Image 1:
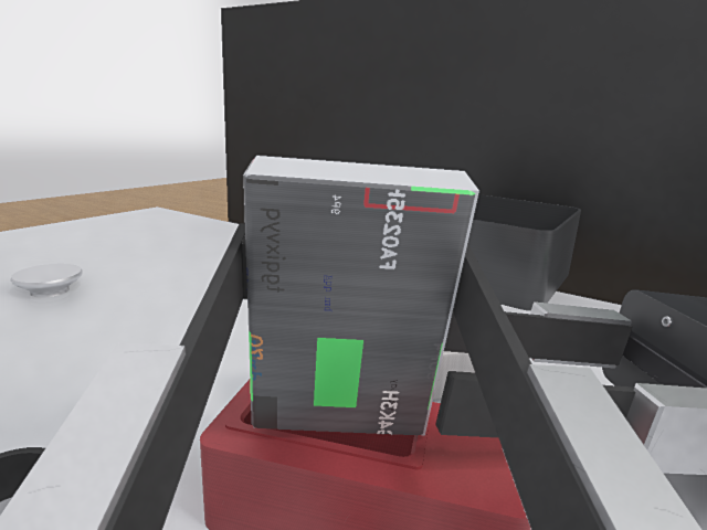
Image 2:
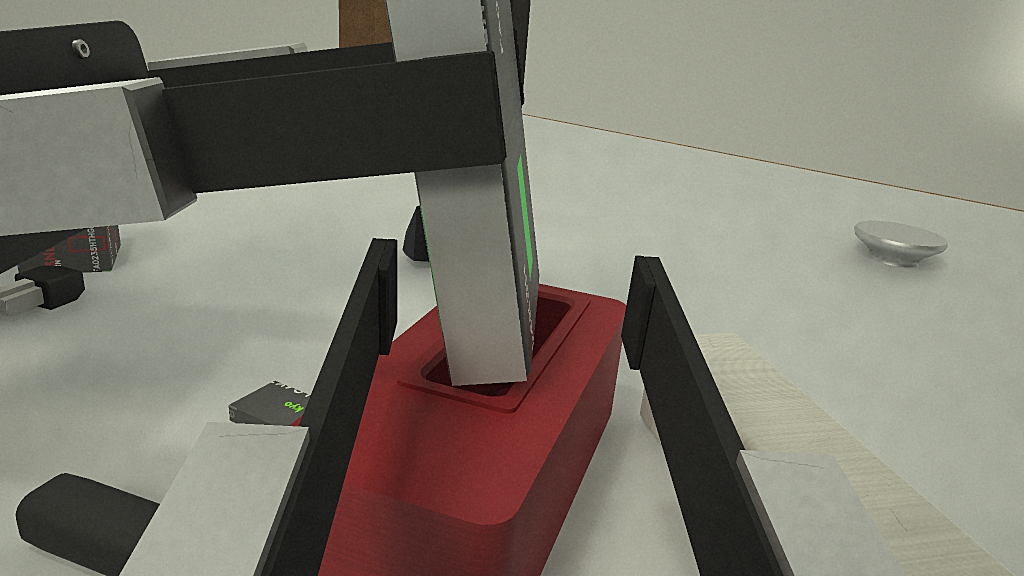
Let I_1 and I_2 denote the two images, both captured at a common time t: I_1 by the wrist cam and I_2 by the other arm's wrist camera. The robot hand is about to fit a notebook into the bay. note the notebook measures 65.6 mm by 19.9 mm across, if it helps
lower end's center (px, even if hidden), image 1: [338, 413]
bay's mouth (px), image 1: [329, 420]
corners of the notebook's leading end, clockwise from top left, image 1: [259, 392], [417, 400], [423, 435], [251, 427]
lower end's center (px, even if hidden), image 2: [500, 322]
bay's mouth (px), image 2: [507, 332]
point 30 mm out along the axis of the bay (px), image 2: [515, 233]
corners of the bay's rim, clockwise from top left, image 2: [420, 375], [511, 287], [574, 300], [501, 396]
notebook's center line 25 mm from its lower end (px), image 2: [489, 237]
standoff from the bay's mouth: 4.8 mm
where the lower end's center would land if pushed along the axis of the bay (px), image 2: [499, 337]
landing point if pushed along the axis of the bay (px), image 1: [338, 423]
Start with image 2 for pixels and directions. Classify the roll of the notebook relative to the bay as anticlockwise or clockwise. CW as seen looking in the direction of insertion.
anticlockwise
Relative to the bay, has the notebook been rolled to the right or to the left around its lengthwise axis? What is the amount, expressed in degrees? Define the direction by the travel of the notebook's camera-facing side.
16° right
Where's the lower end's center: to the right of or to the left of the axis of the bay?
left
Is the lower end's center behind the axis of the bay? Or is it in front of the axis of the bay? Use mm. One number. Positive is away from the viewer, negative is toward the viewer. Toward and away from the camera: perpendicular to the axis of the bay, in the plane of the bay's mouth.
-3.3
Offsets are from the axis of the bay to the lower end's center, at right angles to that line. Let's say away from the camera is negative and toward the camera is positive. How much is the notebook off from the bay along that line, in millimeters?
+3.3 mm
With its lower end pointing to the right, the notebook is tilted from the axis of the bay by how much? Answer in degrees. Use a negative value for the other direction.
11
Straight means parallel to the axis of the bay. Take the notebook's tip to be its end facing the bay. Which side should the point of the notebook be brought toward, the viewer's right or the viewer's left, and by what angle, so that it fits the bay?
The viewer's left, 11°
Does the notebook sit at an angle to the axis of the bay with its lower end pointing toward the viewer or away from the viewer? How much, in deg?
1° away
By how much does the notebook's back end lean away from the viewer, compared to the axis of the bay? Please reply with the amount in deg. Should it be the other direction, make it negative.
-1
